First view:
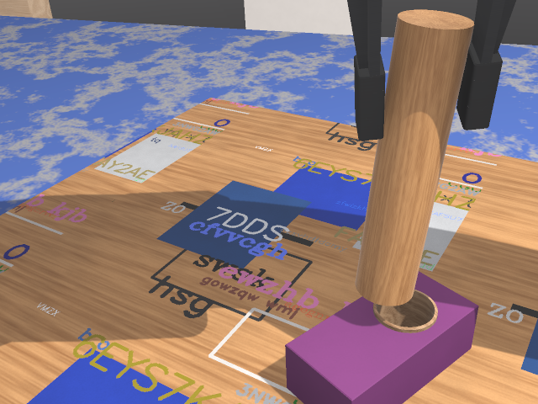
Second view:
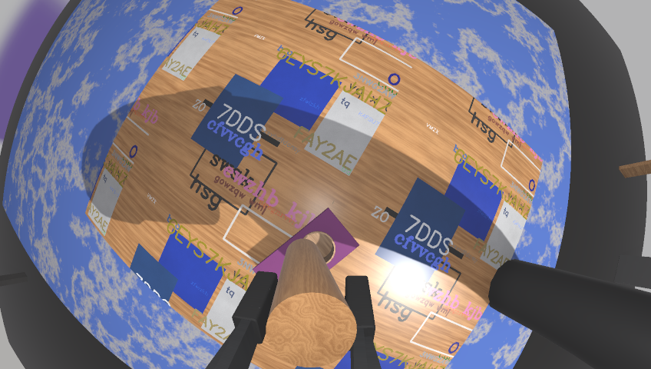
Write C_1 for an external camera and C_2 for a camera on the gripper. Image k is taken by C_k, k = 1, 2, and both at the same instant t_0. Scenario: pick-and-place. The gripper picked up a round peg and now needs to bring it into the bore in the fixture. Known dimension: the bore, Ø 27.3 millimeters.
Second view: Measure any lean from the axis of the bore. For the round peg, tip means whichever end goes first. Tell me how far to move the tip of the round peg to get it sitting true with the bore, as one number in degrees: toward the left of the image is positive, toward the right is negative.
-5°

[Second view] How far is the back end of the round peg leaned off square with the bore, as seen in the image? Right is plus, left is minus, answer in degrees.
5°

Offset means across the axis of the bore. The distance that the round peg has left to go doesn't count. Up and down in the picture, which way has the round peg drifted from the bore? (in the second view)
Down

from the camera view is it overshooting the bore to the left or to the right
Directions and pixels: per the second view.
to the left

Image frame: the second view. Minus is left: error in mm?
-11.2 mm
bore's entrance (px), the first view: x=405, y=307
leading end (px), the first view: x=384, y=286
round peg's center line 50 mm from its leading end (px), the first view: x=402, y=192
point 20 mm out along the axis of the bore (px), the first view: x=408, y=273
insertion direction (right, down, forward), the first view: [0.04, 0.85, 0.52]
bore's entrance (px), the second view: x=317, y=249
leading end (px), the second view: x=302, y=255
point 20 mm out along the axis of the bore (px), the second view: x=317, y=253
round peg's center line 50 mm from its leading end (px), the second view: x=304, y=272
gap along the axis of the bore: 14.9 mm
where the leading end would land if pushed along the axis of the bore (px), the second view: x=304, y=252
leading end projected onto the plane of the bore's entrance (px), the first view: x=382, y=311

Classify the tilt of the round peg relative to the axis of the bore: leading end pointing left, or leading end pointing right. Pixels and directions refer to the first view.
left
